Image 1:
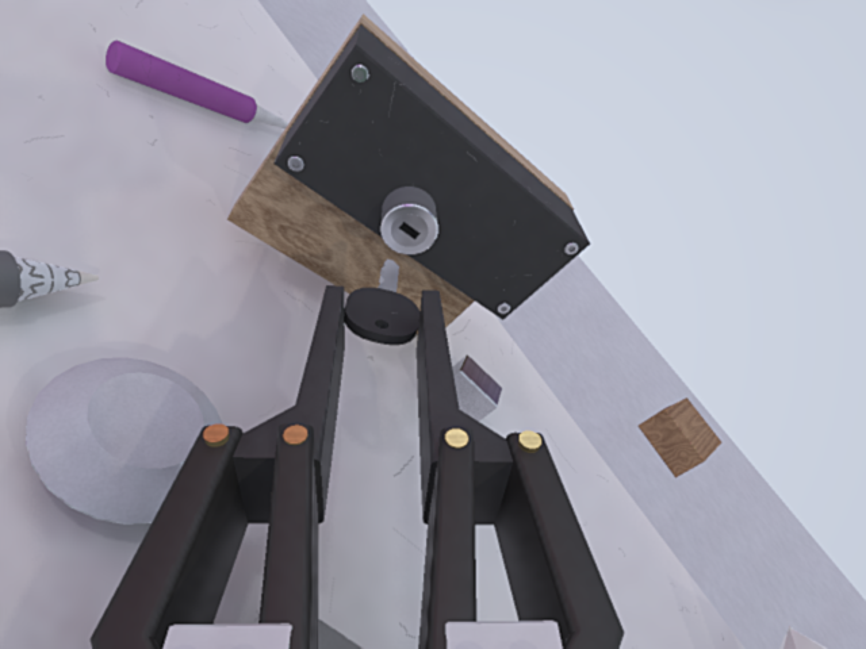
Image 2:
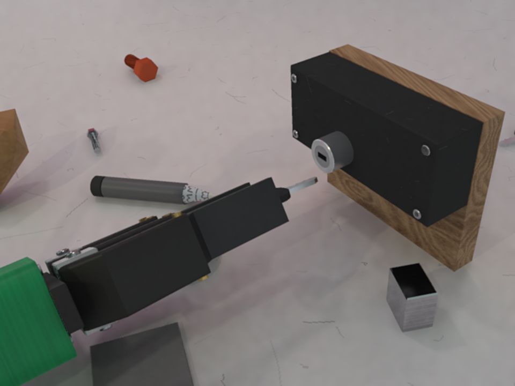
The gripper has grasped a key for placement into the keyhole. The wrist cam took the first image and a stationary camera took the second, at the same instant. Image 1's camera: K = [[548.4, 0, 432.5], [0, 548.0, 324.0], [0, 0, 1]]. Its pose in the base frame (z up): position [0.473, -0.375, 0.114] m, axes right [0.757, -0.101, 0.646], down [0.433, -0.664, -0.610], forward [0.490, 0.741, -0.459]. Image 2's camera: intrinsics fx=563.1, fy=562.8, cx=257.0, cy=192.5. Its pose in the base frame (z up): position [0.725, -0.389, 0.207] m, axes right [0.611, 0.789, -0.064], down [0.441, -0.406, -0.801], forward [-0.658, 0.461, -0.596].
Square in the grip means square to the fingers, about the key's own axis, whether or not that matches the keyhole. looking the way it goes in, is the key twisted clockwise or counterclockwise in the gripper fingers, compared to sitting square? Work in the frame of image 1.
clockwise

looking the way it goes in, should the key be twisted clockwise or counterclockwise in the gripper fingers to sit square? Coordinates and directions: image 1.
counterclockwise

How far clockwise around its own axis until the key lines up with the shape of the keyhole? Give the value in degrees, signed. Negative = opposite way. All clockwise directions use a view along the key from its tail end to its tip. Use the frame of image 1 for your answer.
25

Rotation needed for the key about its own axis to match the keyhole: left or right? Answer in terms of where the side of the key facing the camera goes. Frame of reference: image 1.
right

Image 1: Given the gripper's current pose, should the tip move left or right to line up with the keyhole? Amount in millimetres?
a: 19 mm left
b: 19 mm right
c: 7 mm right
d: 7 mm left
c

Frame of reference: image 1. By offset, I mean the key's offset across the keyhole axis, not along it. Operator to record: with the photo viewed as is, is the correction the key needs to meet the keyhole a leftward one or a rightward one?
Rightward

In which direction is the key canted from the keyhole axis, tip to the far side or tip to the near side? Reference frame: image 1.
far side

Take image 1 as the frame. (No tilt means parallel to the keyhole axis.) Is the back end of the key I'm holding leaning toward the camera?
Yes.

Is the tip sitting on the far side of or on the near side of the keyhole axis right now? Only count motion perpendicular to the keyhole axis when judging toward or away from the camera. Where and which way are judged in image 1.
far side

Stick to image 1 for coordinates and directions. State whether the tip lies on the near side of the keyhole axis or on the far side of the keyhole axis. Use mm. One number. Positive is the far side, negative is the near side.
10

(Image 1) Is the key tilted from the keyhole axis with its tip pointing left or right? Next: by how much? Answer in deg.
3° right

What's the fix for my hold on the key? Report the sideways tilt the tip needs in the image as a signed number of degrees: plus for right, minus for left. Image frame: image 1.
-3°
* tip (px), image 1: (389, 262)
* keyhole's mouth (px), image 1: (409, 230)
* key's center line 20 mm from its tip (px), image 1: (384, 295)
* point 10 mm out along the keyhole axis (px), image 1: (409, 246)
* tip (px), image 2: (316, 179)
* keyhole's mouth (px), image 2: (322, 156)
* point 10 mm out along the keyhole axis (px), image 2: (306, 163)
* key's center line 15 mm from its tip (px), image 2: (292, 188)
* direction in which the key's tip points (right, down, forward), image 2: [0.86, -0.34, 0.37]
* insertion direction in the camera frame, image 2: [0.83, -0.37, 0.41]
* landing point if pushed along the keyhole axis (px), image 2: (322, 176)
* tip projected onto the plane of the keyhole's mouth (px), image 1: (389, 256)

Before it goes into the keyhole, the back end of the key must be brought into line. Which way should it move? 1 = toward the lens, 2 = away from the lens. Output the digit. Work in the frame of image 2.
1

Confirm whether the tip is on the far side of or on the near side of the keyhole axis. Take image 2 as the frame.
far side
